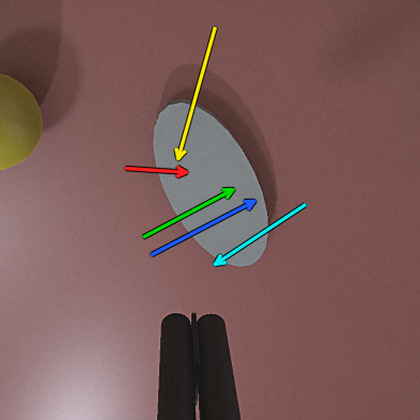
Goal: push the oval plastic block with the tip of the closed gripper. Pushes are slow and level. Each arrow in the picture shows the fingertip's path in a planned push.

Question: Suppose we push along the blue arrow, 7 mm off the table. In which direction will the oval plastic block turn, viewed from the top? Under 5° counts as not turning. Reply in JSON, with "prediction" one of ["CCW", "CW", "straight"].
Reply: {"prediction": "CCW"}
